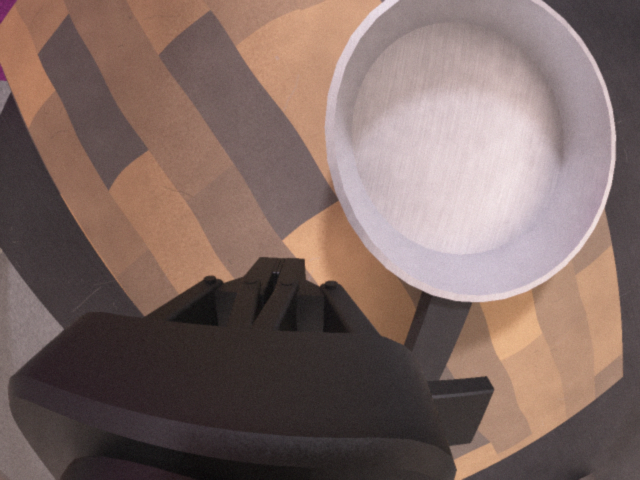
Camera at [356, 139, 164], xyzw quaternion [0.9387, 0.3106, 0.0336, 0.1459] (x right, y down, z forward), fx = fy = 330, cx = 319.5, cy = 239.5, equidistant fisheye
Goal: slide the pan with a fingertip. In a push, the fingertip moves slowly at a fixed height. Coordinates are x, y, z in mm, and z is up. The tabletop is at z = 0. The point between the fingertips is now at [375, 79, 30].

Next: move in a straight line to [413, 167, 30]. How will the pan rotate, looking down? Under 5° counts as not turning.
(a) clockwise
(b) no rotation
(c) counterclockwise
b

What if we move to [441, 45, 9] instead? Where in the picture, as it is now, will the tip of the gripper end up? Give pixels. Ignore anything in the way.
[348, 366]

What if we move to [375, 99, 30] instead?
[307, 245]

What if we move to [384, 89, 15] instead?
[313, 262]
